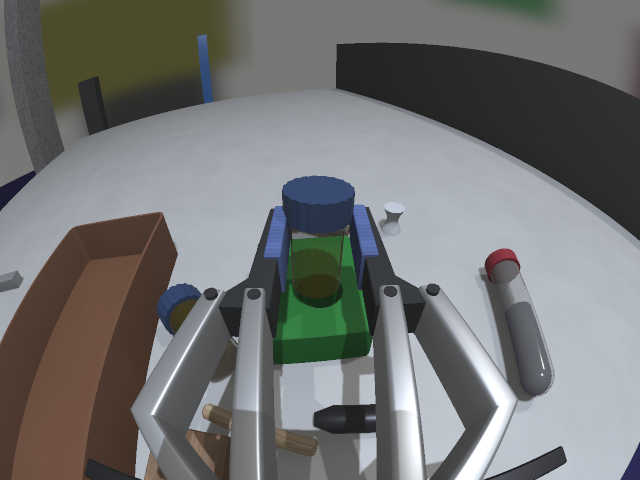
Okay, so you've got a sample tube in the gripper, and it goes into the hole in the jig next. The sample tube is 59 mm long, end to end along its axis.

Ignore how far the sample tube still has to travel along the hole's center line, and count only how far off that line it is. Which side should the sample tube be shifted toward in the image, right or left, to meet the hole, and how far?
Right, 2.1 mm

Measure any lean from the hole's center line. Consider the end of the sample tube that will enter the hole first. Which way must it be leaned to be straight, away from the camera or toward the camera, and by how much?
Away from the camera, 4°

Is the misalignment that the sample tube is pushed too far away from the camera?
No

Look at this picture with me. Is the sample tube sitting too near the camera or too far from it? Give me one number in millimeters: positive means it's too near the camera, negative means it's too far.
+1.3 mm

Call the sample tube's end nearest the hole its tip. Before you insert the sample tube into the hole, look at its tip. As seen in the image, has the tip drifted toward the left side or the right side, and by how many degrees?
The left side, 2 degrees
